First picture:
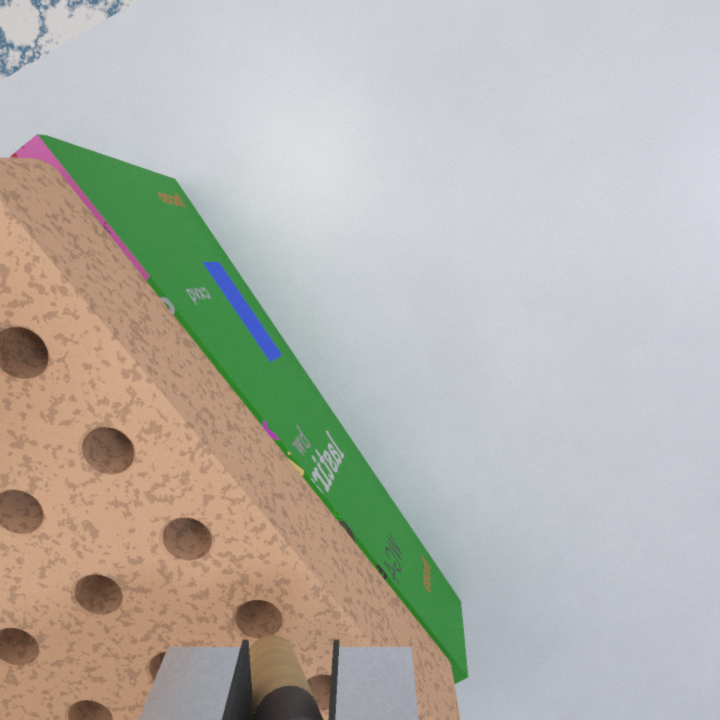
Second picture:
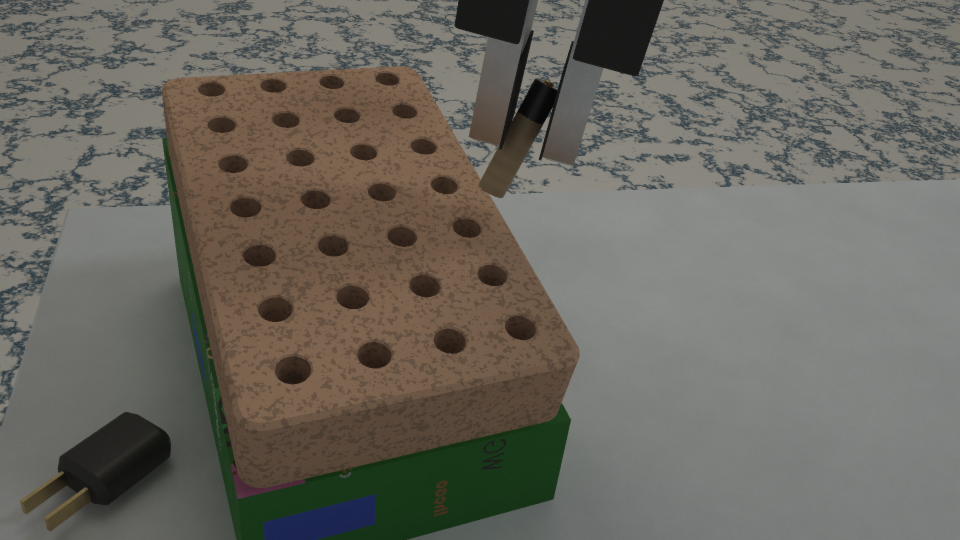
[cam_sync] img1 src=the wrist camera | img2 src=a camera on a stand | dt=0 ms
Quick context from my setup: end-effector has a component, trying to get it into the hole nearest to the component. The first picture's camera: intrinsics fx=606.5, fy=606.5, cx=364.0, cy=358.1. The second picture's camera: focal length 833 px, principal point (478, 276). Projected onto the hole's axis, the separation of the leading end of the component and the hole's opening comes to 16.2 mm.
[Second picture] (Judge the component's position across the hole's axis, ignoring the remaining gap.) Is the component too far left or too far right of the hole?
right

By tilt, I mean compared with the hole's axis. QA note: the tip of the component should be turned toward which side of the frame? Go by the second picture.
Right

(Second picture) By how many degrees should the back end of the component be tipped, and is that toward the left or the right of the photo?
16°, toward the left.

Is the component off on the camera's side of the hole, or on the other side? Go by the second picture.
the other side

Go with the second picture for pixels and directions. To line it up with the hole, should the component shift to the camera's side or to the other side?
the camera's side

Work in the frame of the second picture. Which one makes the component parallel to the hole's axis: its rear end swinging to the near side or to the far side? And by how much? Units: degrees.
Near side, 27 degrees

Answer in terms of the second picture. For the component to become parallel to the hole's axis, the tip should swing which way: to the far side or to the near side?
Far side

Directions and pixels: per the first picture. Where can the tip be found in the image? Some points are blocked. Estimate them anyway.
(270, 662)

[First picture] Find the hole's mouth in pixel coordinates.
(258, 621)

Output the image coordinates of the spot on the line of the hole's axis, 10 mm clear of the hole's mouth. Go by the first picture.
(250, 654)

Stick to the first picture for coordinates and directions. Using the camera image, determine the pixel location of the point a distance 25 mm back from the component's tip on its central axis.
(282, 708)

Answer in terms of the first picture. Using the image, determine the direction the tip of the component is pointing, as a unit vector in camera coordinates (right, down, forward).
[-0.23, 0.18, 0.96]

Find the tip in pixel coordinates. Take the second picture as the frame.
(490, 191)

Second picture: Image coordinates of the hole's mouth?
(467, 227)

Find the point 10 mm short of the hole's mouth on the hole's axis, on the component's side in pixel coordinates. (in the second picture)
(471, 207)

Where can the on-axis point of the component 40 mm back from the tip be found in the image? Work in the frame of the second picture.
(542, 94)

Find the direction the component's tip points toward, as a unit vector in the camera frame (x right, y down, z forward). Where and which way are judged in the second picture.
[-0.47, 0.84, 0.27]

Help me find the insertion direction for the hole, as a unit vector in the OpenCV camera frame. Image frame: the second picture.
[-0.17, 0.71, 0.69]

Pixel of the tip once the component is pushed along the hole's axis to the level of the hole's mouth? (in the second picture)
(482, 224)

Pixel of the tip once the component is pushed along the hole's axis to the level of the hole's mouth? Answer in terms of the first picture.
(280, 607)

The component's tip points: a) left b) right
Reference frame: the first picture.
a
